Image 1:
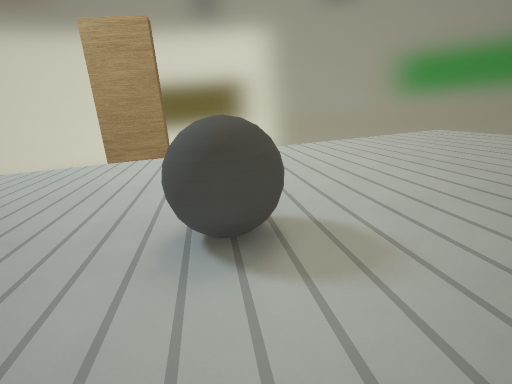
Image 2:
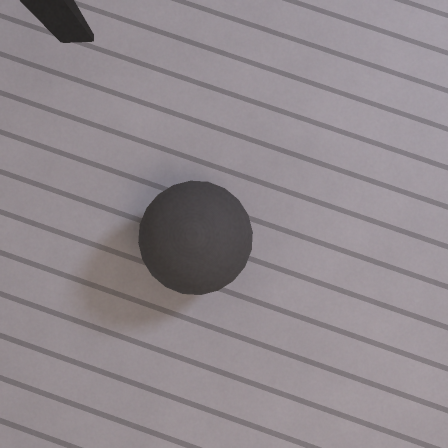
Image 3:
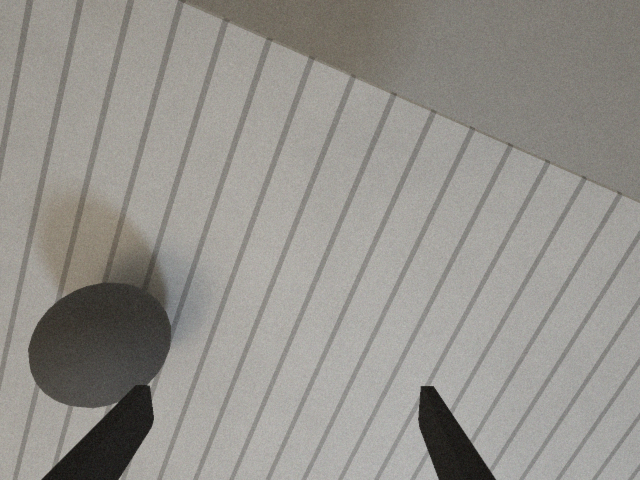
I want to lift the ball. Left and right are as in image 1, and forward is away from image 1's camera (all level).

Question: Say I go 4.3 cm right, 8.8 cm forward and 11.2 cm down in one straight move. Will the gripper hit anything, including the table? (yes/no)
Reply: yes
